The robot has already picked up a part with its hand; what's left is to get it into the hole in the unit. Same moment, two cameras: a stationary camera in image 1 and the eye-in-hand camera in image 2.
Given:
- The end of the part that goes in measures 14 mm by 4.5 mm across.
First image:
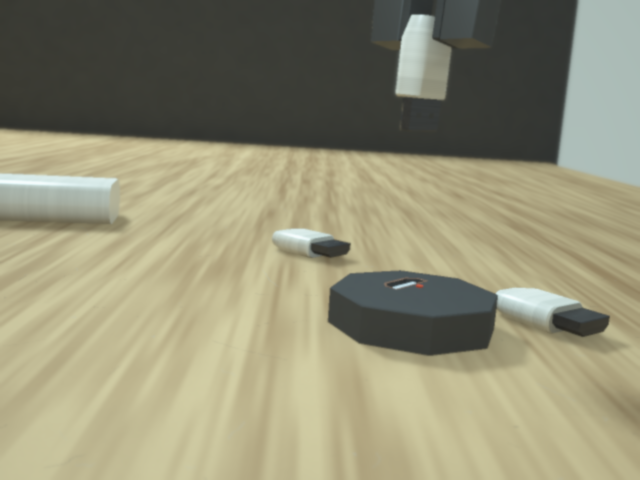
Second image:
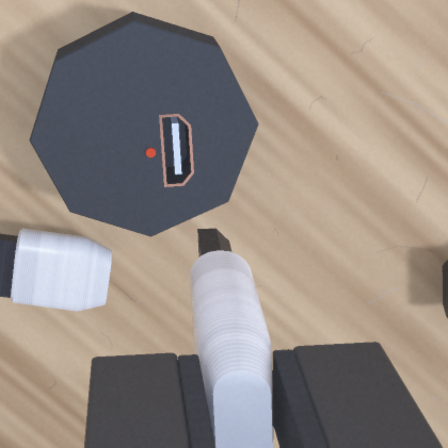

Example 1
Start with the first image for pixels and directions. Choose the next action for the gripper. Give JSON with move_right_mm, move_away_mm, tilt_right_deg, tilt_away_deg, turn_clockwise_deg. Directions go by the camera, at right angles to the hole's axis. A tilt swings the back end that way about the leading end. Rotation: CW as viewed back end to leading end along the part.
{"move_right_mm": 0.2, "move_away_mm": -2.6, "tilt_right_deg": -2, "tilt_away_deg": 1, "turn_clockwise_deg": 0}
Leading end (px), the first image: (416, 130)
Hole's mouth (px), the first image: (403, 282)
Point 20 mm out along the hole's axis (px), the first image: (409, 214)
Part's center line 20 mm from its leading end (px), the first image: (425, 56)
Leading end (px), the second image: (215, 271)
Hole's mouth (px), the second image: (177, 150)
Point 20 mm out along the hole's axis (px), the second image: (187, 191)
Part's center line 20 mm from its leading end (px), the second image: (231, 359)
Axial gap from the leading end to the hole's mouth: 43.3 mm
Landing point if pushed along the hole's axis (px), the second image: (185, 159)
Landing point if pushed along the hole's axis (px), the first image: (403, 280)
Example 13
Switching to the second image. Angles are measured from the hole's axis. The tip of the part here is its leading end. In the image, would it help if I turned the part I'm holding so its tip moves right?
No
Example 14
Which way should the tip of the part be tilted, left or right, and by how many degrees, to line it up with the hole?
Left, 2 degrees
